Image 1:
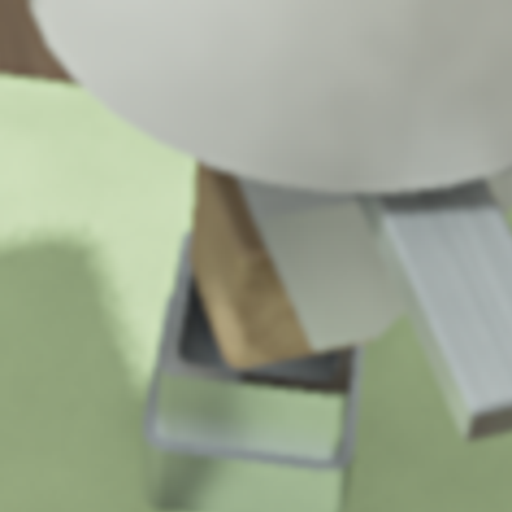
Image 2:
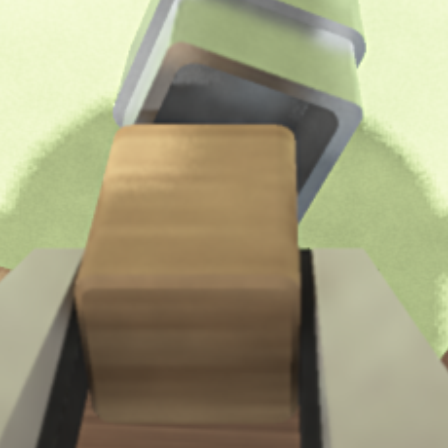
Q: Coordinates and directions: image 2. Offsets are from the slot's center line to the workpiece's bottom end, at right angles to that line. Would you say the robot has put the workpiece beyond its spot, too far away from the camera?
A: Yes
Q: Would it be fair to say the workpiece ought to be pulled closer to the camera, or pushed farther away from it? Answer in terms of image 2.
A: pulled
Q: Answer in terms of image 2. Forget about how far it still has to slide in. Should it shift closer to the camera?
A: Yes
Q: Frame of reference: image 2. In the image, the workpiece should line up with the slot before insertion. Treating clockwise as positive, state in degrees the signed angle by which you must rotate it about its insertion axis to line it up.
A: +24°
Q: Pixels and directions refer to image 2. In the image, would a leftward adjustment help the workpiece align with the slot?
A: No
